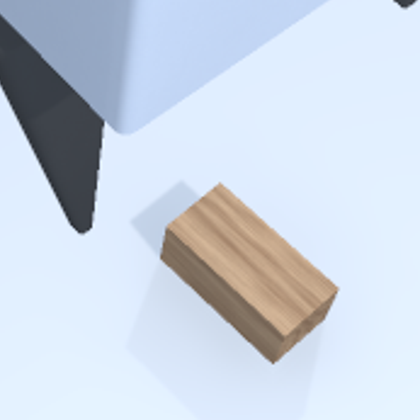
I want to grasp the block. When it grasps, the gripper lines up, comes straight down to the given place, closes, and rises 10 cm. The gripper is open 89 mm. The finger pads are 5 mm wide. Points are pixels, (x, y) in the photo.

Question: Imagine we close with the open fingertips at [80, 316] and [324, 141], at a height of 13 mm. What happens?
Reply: It's held firmly, and lifts cleanly.
